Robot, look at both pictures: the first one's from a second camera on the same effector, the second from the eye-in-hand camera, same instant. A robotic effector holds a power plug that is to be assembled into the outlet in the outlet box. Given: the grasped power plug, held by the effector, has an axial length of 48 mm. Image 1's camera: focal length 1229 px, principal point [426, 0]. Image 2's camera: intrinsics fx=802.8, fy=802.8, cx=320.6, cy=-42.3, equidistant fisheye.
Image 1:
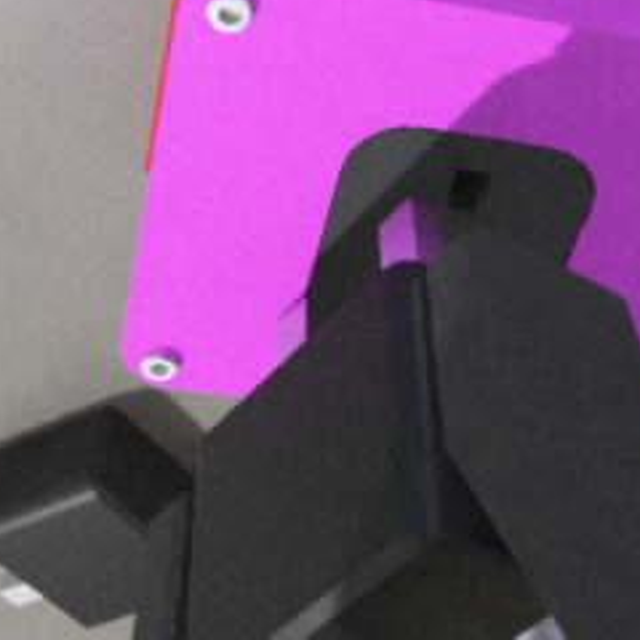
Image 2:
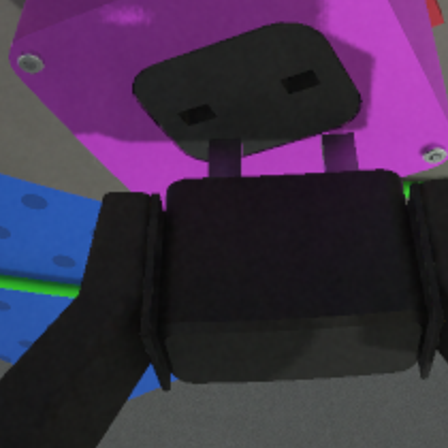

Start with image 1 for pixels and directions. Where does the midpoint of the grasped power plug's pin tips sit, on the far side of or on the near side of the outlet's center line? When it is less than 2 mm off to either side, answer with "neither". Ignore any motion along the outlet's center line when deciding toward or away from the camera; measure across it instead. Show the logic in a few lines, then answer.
Image 1: leading end at [353, 266], outlet at [445, 253]
Image 2: leading end at [281, 141], outlet at [247, 99]
Let g be the gap along the axis, d the offset away from image 1's camera, and s the offset to the right in image 1
s ≈ -11.5 mm
In image 1 it looks 0.6 mm out along the axis: 0.72 g + 0.69 d + 0.03 s = 0.6
In image 2 it looks 8.3 mm out along the axis: 0.75 g - 0.45 d - 0.49 s = 8.3
Solving: g = 2.7 mm, d = -1.4 mm
Answer: neither

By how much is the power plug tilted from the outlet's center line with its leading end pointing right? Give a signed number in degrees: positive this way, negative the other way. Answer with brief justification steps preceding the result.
Leading end at [353, 266]
30 mm back along its center line: [366, 489]
If it were straight, that would be at [353, 480]
The difference has a component of 12.0 px right
At about 9.57 px/mm, that's 12.0 / 9.57 = 1.3 mm
Its back end leans asin(1.3 / 30) = 2° that way, so its leading end points left
Answer: -2

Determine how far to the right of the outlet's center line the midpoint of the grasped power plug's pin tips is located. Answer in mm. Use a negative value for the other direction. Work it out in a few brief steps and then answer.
Leading end at [353, 266], outlet at [445, 253]
Gap along the axis ≈ 2.7 mm
Pushed straight in, it lands at [353, 250]
Its miss has a component of 90.9 px left
Scale that way ≈ 7.91 px/mm
Offset = 90.9 / 7.91 = 11.5 mm
Answer: -11.5

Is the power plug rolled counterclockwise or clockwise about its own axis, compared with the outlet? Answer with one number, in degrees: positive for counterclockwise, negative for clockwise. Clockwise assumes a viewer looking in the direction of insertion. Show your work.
Across its leading end, its midline runs from [340, 260] to [366, 271]
Matched to the outlet, that would run from [338, 264] to [369, 267]
So it's rolled about 23° clockwise
Answer: -23

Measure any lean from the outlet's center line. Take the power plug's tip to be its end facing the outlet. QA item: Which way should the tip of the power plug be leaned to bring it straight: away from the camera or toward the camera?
The tip should be leaned 4° away from the camera.

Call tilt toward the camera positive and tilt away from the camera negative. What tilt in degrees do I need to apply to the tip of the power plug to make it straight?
-4°

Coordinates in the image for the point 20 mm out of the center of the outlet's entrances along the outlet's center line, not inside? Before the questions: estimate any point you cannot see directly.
[455, 383]

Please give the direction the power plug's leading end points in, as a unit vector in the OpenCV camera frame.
[-0.09, -0.61, 0.78]

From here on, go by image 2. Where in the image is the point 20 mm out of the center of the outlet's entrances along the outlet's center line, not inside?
[246, 184]

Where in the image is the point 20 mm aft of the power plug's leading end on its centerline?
[286, 221]

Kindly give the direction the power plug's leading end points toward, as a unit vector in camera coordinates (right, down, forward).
[-0.08, -0.56, 0.82]

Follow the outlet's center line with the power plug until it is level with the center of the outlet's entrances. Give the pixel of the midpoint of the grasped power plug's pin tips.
[281, 130]
